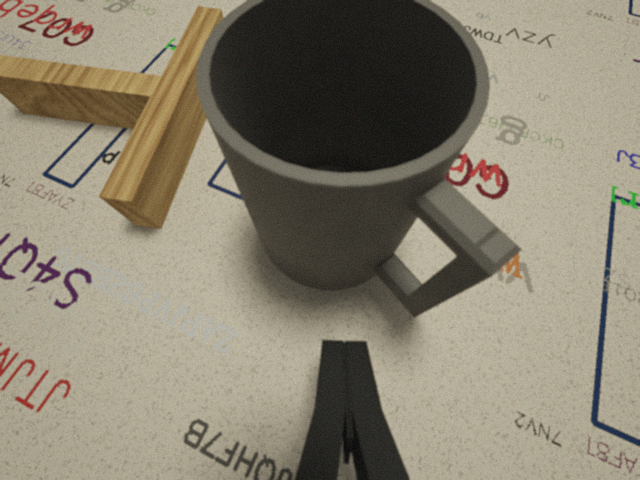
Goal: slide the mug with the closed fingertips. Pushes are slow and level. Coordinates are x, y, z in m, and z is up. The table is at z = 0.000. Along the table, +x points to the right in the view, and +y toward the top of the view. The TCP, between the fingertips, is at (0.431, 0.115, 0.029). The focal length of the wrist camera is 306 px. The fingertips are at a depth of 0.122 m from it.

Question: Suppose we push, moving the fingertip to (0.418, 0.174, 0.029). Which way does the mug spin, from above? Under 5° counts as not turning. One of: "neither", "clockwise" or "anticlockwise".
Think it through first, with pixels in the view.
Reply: The push goes from (343, 354) to (310, 221).
In the view, it goes mostly up.
The center of mass is at (341, 188). Projected to the push's height, it's at (339, 204).
The push's line passes left of the center of mass.
Pushing up, left of the center of mass, turns it clockwise.
Answer: clockwise
